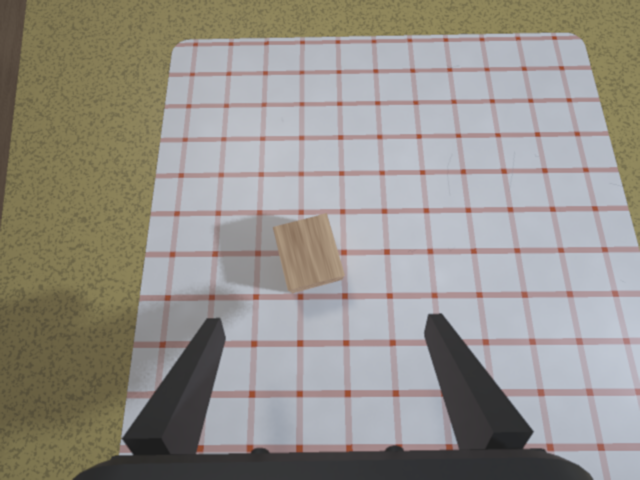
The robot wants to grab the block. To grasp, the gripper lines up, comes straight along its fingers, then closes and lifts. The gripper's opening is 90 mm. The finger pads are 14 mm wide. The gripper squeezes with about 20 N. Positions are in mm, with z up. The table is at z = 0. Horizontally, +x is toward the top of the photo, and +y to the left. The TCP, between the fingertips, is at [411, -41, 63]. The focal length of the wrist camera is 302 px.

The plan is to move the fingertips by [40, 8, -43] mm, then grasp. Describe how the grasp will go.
It's held firmly, and lifts cleanly.

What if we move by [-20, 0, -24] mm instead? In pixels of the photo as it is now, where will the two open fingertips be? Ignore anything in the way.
[235, 365] and [412, 362]

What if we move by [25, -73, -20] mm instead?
[378, 276] and [550, 272]

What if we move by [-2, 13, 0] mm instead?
[195, 332] and [397, 328]

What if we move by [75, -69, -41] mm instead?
[361, 201] and [503, 198]

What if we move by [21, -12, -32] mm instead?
[265, 287] and [425, 284]

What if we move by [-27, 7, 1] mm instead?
[201, 393] and [414, 389]

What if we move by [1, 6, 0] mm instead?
[210, 324] and [411, 320]

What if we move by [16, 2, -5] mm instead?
[226, 292] and [416, 288]
